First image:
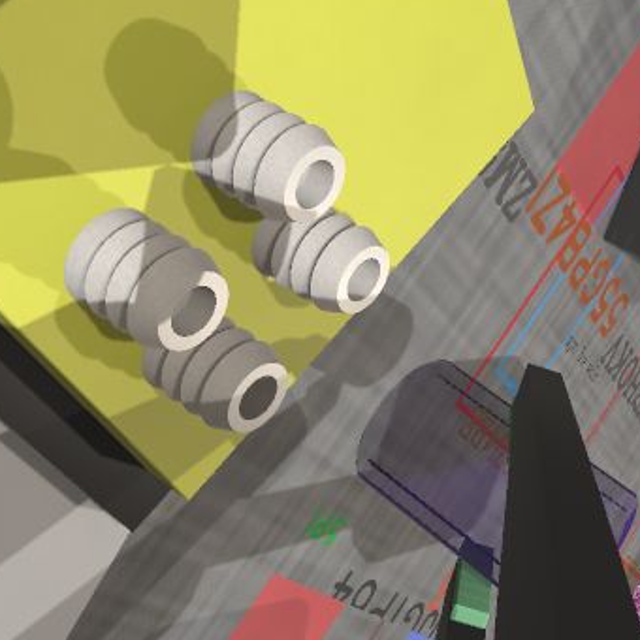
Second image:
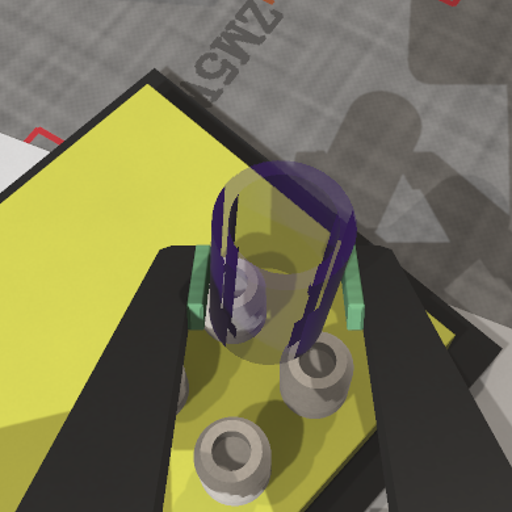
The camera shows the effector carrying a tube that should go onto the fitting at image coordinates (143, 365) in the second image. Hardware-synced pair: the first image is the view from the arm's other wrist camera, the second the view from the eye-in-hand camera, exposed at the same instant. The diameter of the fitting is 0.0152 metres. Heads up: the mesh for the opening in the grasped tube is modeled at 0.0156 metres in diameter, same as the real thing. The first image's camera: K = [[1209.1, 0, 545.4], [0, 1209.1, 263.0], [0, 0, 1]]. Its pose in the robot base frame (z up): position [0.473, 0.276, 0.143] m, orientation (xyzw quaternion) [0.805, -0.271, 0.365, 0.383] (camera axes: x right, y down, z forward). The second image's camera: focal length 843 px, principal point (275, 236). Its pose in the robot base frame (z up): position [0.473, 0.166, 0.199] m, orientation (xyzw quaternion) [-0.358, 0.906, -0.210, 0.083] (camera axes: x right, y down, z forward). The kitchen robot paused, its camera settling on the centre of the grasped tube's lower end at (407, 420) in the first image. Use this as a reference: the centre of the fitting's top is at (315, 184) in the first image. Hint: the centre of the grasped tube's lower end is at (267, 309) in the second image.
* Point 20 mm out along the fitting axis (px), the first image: (420, 242)
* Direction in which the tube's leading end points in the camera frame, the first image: [-0.77, -0.49, 0.41]
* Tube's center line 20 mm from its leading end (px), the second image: (277, 261)
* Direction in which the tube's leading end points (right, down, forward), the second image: [-0.08, 0.44, 0.89]
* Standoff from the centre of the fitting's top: 26 mm
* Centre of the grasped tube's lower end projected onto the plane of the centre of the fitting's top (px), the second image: (268, 355)
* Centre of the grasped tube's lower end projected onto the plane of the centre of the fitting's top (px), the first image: (280, 339)
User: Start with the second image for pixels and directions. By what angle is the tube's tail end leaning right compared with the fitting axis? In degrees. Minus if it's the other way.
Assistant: 5
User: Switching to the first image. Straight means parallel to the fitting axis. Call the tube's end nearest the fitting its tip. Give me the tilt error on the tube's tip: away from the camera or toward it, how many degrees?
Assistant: Toward the camera, 2°
